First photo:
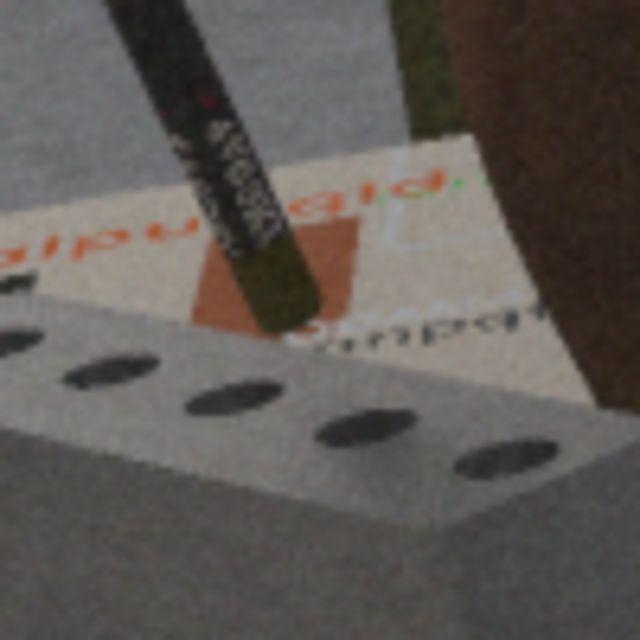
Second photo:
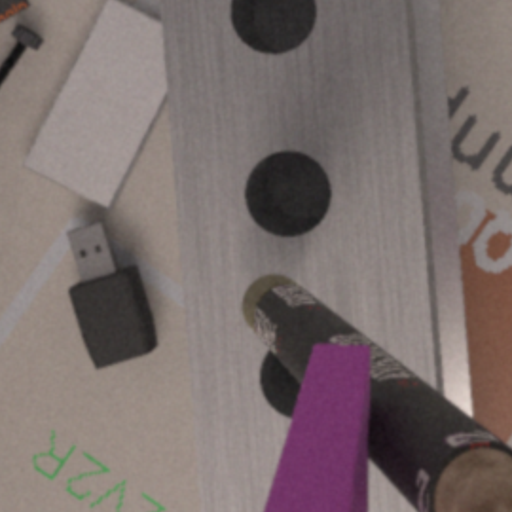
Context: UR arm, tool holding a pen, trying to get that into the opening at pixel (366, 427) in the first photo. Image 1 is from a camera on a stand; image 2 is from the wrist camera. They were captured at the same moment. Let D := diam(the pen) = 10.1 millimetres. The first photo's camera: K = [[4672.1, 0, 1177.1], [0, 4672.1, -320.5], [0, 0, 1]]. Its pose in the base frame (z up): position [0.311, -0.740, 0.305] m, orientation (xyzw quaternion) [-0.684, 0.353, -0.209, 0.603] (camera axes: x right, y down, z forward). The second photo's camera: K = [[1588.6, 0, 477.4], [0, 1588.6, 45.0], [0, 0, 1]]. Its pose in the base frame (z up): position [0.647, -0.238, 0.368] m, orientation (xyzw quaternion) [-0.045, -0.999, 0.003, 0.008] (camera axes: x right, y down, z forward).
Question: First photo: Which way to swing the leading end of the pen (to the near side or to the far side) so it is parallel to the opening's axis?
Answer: Near side
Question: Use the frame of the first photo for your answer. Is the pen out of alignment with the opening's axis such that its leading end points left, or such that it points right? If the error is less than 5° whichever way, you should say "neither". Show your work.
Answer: Leading end at [294, 319]
30 mm back along its center line: [210, 141]
If it were straight, that would be at [256, 118]
The difference has a component of 49.8 px left
At about 7.29 px/mm, that's 49.8 / 7.29 = 6.8 mm
Its tail end leans asin(6.8 / 30) = 13° that way, so its leading end points right
Final answer: Right
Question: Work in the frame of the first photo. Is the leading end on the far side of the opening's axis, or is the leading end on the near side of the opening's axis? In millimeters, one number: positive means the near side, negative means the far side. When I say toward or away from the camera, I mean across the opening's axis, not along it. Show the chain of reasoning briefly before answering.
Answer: Leading end at [294, 319], opening at [366, 427]
Gap along the axis ≈ 12.9 mm
Pushed straight in, it lands at [309, 405]
Its miss has a component of 32.9 px to the far side
Scale that way ≈ 2.17 px/mm
Offset = 32.9 / 2.17 = 15.2 mm
Final answer: -15.2
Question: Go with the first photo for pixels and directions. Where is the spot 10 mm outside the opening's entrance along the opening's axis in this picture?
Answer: [353, 359]
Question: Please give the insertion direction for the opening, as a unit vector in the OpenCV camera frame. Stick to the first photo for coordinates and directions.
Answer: [0.14, 0.97, 0.19]
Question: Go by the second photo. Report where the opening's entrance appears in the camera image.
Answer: [288, 193]
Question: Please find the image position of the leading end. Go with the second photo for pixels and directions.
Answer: [272, 304]
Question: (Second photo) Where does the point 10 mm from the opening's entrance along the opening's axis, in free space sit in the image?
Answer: [281, 199]
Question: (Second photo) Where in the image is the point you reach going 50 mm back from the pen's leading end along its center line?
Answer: [331, 358]
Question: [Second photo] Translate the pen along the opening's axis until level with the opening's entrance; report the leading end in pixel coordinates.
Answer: [280, 292]
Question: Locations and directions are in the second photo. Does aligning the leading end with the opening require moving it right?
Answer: Yes
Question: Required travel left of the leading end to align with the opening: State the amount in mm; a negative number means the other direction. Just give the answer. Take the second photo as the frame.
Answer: -1.2
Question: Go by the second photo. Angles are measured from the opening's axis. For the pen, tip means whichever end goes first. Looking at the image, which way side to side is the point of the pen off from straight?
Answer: Left
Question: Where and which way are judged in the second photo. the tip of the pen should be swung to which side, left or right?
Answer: right
